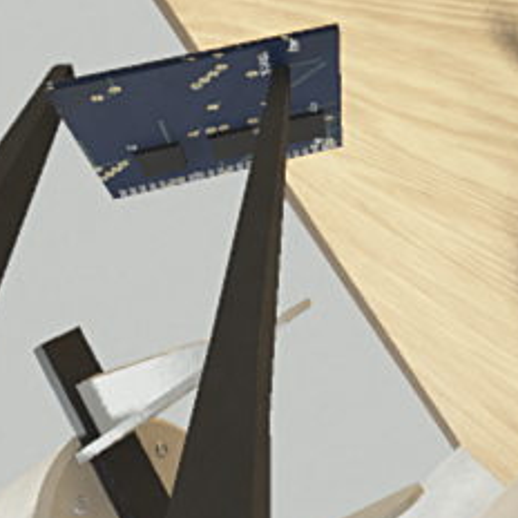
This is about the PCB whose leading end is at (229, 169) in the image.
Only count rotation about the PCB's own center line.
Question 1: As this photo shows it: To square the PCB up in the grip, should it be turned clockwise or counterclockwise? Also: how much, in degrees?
Clockwise, 15°
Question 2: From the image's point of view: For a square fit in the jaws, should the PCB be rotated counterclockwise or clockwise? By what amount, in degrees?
Clockwise, 15°
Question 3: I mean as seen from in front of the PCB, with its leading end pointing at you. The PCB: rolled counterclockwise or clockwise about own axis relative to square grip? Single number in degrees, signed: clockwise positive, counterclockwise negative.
15
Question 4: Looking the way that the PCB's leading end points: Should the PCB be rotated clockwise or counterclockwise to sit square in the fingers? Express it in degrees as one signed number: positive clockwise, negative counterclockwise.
15
